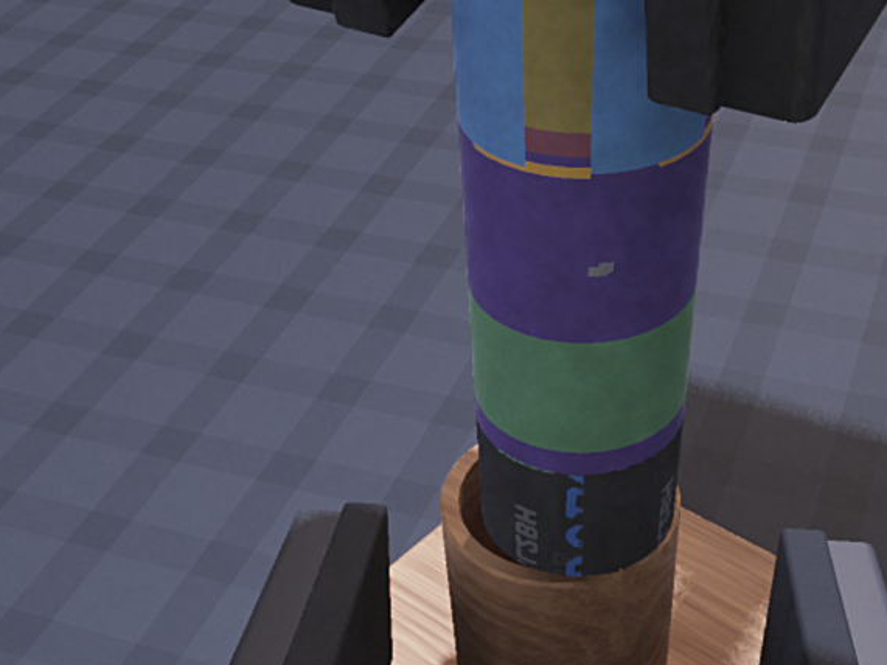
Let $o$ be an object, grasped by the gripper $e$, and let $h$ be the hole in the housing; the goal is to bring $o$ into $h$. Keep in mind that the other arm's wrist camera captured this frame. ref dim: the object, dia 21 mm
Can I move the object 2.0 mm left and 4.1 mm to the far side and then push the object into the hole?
Yes. It's already straight, so go ahead.
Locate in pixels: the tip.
[577, 507]
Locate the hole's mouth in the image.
[559, 496]
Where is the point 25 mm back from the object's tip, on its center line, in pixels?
[581, 319]
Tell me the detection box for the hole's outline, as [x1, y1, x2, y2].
[458, 429, 661, 570]
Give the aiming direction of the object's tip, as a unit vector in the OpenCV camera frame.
[0.02, 0.68, 0.73]
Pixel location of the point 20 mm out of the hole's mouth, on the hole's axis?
[557, 352]
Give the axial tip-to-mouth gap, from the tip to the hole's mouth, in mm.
2.1
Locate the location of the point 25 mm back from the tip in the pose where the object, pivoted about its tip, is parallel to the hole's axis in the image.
[577, 318]
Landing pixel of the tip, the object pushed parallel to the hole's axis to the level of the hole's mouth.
[577, 521]
